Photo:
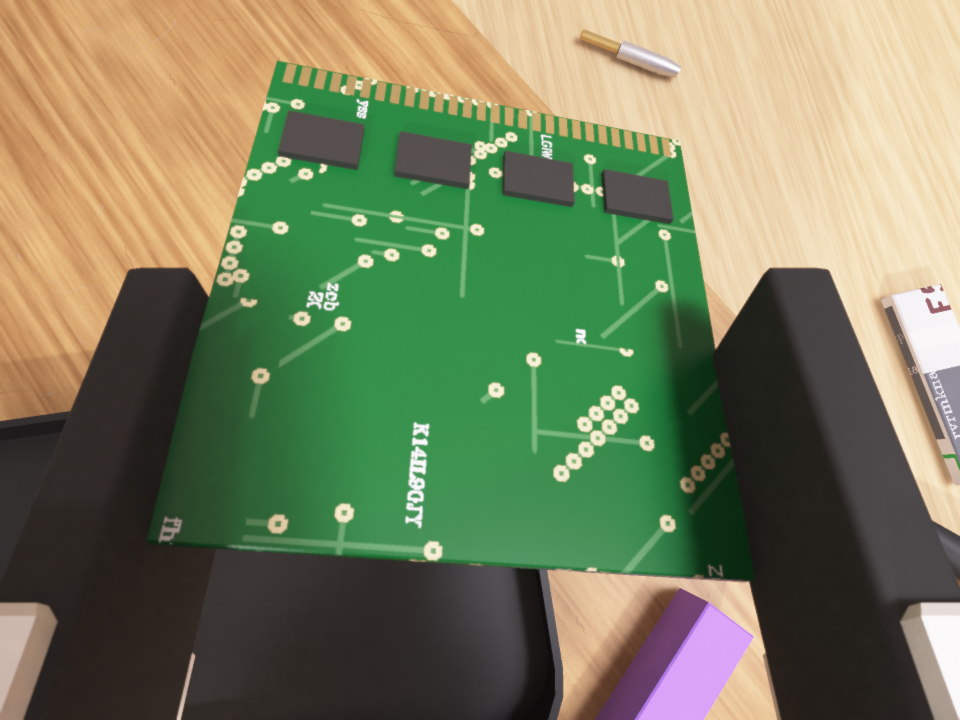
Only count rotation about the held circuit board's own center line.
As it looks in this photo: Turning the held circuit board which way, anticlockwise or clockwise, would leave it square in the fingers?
anticlockwise
